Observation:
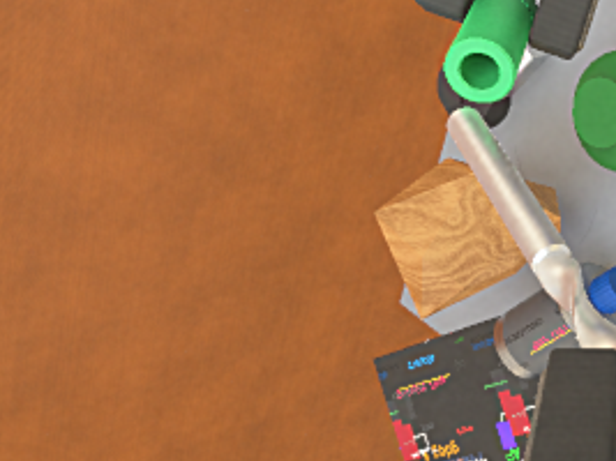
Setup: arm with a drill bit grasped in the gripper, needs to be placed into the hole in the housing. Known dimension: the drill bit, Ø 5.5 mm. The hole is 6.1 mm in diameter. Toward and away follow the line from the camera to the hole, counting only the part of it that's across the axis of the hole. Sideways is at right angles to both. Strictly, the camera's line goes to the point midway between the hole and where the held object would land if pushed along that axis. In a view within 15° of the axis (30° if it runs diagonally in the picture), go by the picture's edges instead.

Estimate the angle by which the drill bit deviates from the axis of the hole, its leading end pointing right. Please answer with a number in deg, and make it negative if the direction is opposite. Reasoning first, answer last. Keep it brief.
Leading end at (462, 120)
30 mm back along its center line: (537, 238)
If it were straight, that would be at (417, 231)
The difference has a component of 115.1 px right
At about 7.76 px/mm, that's 115.1 / 7.76 = 14.8 mm
Its rear end leans asin(14.8 / 30) = 30° that way, so its leading end points left
Answer: -30
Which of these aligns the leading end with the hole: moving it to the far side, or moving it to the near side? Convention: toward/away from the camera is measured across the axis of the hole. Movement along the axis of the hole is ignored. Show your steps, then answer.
Leading end at (462, 120), hole at (479, 72)
Gap along the axis ≈ 1.3 mm
Pushed straight in, it lands at (464, 117)
Its miss has a component of 47.1 px to the far side
Scale that way ≈ 5.67 px/mm
Offset = 47.1 / 5.67 = 8.3 mm
Answer: near side
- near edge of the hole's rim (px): (486, 55)
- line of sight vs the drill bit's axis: 38°
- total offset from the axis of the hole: 8.3 mm
